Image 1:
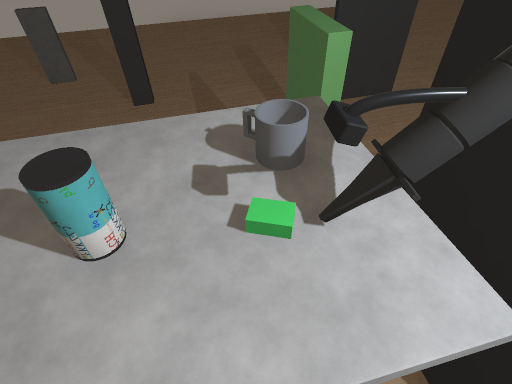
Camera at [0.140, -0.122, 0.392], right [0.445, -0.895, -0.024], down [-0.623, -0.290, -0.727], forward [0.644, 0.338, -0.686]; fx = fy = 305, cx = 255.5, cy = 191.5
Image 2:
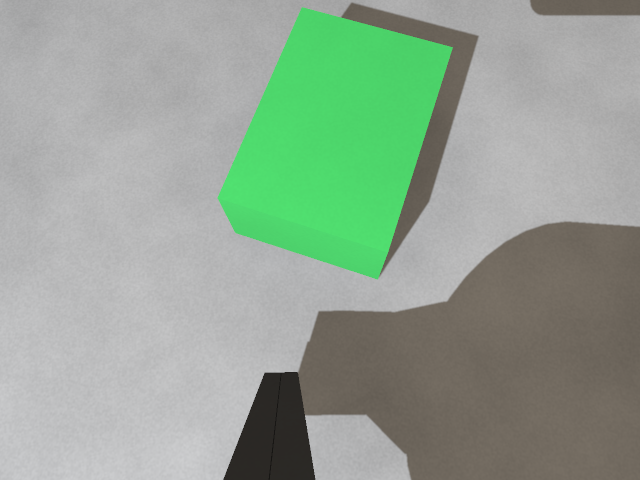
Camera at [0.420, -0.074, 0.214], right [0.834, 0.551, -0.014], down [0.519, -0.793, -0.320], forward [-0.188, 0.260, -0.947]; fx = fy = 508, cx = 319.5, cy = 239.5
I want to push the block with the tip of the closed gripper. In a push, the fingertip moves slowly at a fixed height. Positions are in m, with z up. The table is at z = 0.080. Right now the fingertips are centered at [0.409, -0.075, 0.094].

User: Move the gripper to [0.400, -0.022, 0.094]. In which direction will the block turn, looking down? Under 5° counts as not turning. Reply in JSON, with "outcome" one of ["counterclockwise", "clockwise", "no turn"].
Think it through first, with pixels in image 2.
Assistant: The push goes from [283, 389] to [373, 189].
In image 2, it goes mostly up.
The center of mass is at [339, 143].
The push's line passes right of the center of mass.
Pushing up, right of the center of mass, turns it counterclockwise.
Answer: {"outcome": "counterclockwise"}

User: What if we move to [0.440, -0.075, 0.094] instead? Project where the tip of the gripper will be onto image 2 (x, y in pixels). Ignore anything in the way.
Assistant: [400, 471]

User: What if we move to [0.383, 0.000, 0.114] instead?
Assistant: [365, 48]
